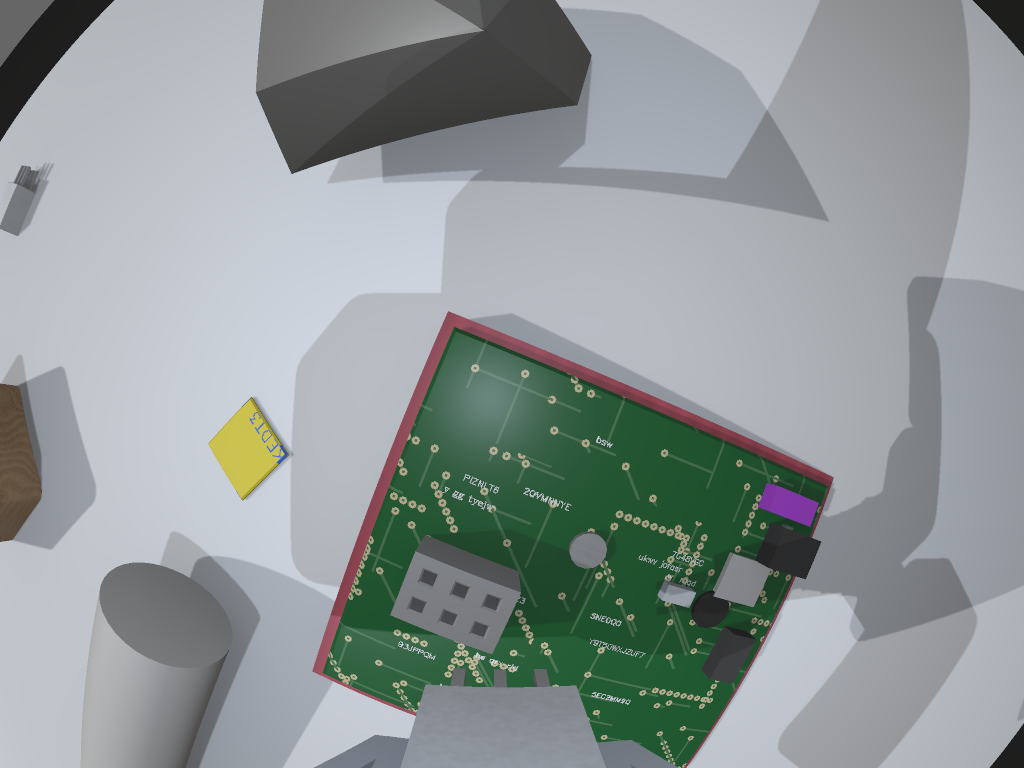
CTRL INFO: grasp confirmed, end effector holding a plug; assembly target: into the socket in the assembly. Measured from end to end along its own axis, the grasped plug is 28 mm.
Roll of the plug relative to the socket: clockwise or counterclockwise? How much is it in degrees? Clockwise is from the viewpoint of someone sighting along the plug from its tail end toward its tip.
Counterclockwise, 21 degrees
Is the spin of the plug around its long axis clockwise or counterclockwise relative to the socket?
Counterclockwise
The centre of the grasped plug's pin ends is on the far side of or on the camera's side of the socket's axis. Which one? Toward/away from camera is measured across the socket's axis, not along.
Far side
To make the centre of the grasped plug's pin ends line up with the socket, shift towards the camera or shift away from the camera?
Towards
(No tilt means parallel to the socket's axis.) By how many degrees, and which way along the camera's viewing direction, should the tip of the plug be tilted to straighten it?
5° toward the camera
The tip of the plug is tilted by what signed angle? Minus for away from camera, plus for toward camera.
-5°
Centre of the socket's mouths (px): [454, 605]
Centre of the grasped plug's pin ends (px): [499, 690]
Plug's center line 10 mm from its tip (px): [500, 732]
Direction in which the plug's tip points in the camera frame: [-0.03, 0.14, 0.99]
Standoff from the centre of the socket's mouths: 13.0 mm
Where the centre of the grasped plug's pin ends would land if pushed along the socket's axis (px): [499, 645]
